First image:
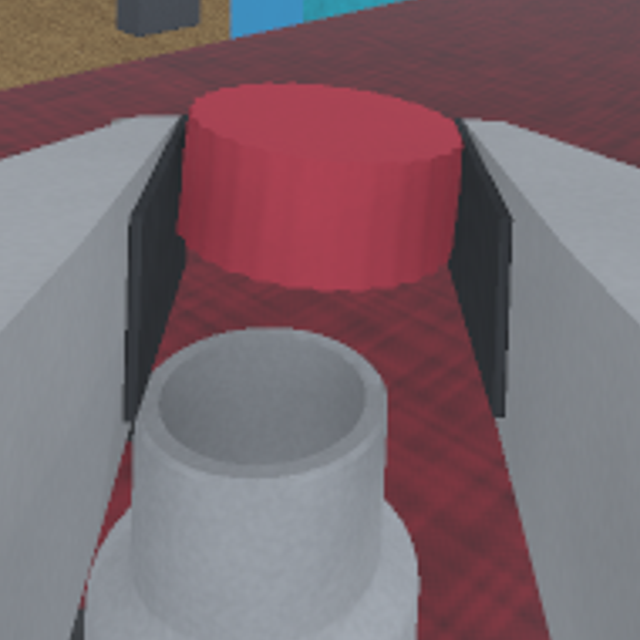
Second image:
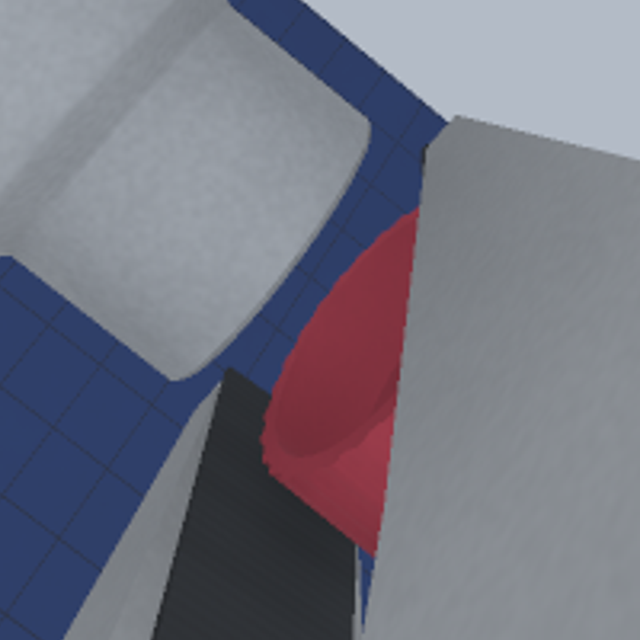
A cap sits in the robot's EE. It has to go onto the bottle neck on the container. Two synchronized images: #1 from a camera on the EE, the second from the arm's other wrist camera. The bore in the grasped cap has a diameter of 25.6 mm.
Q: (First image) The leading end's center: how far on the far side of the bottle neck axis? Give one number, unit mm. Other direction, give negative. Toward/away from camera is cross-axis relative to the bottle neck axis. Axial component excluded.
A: 9
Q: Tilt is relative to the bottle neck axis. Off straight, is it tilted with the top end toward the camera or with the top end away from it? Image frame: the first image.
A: Top away
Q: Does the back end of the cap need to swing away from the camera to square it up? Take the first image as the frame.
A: No
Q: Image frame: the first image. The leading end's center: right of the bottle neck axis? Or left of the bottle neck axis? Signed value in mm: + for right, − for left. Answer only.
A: 5
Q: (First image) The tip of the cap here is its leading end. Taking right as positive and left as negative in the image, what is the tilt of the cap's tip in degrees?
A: -4.4°
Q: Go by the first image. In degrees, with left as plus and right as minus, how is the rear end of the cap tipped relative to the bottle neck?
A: -4.4°
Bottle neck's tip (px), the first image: (263, 394)
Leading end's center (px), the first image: (315, 229)
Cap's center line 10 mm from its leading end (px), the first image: (326, 137)
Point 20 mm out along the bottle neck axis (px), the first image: (272, 200)
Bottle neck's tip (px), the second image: (276, 244)
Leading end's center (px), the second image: (371, 322)
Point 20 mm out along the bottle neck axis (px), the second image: (462, 393)
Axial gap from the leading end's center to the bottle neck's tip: 13 mm
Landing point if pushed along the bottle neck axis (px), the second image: (262, 234)
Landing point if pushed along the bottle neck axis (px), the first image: (310, 345)
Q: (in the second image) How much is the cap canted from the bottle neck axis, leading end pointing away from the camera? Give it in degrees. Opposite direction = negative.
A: -5.8
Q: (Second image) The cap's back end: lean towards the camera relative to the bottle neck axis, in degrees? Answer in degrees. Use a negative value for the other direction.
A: -5.8
